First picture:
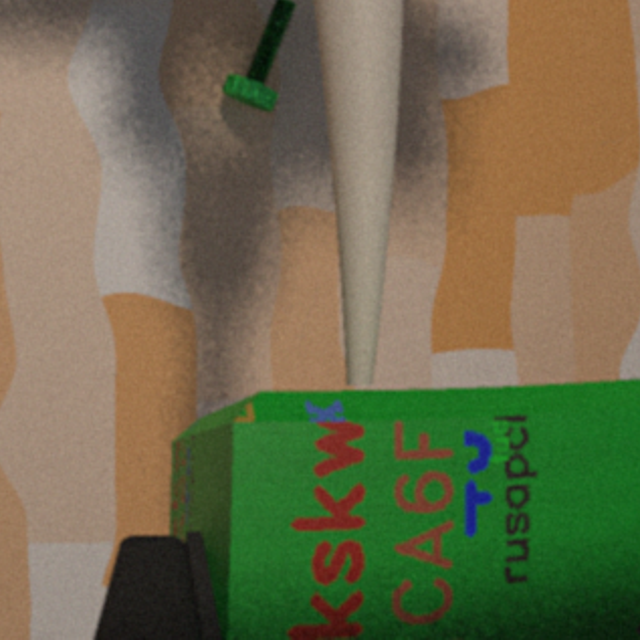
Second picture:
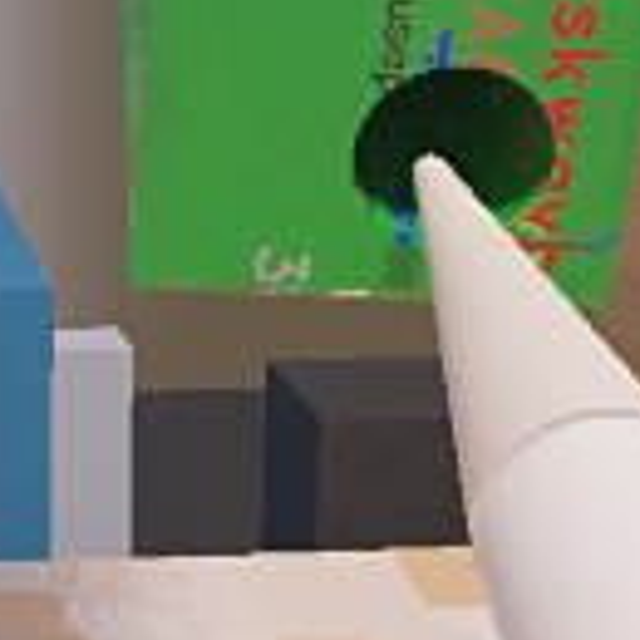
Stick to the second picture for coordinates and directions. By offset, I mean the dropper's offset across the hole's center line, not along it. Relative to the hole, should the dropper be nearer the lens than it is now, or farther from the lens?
Farther

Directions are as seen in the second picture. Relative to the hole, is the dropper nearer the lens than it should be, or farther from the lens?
Nearer

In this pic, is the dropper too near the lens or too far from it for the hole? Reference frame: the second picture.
Too near

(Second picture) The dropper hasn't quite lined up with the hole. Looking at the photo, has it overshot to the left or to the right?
It has overshot to the left.

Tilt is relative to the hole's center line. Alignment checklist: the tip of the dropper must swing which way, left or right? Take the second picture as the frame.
right

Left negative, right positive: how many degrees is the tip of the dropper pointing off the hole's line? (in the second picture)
-3°

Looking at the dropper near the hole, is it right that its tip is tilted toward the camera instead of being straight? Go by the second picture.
No

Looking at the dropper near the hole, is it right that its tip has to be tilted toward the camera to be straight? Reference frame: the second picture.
Yes
